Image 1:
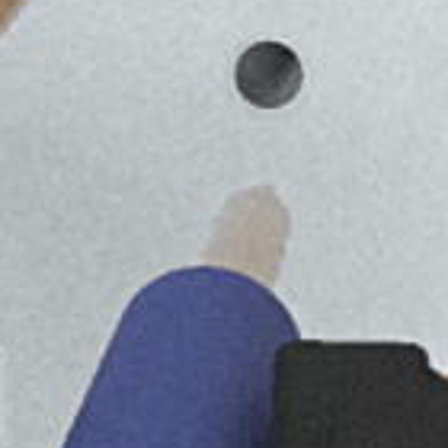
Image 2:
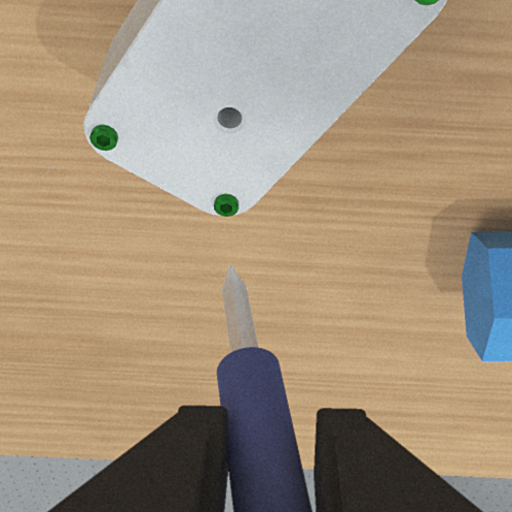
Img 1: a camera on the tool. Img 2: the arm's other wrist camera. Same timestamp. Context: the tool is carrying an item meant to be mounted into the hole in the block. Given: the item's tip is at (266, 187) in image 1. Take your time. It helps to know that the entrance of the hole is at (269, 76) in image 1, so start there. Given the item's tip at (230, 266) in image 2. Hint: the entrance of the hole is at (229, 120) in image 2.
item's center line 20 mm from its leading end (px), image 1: (218, 330)
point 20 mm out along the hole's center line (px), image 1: (285, 122)
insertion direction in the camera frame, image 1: [0.03, -0.06, 1.00]
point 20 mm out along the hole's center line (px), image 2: (223, 183)
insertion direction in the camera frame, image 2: [0.02, -0.71, 0.70]
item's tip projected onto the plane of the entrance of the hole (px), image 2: (240, 119)
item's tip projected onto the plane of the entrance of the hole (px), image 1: (237, 76)
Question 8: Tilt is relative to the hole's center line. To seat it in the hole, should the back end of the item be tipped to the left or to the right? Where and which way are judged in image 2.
left
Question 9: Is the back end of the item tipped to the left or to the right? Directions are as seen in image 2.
right
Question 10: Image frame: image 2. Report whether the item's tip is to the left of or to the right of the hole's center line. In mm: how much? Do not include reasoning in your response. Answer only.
2 mm right
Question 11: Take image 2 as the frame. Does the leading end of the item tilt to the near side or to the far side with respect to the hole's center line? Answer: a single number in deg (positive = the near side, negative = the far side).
-9
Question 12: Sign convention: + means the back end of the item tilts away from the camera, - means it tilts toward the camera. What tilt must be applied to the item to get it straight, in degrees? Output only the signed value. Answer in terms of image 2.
+9
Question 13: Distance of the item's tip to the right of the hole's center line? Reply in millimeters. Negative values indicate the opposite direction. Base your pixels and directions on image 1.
-2
